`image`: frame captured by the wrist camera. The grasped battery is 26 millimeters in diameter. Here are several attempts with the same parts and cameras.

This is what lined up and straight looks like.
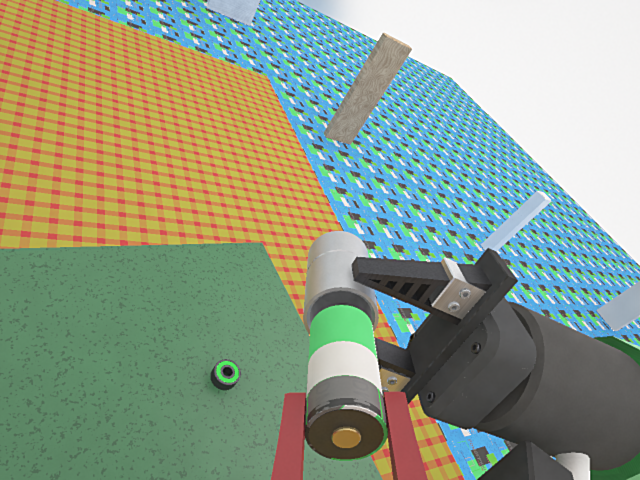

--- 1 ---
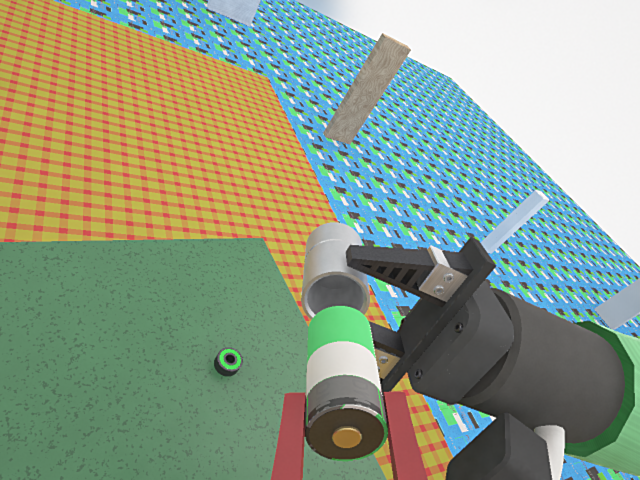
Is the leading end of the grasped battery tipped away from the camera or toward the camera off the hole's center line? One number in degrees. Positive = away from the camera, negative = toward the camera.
+1

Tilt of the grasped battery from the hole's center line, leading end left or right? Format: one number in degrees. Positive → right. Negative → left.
-1

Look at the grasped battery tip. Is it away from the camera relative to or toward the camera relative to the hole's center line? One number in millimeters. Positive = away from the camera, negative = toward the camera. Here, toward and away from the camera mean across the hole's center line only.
-3.1
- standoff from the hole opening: 25.4 mm

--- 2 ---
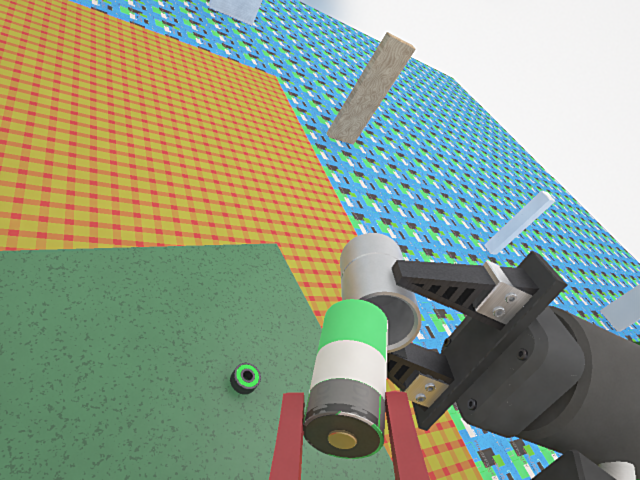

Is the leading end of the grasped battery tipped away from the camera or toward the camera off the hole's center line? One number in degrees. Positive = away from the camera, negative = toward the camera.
-6

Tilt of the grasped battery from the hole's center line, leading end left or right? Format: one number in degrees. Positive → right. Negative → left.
+9

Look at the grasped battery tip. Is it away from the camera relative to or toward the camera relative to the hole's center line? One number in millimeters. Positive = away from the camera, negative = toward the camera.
-4.4
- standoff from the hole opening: 2.3 mm
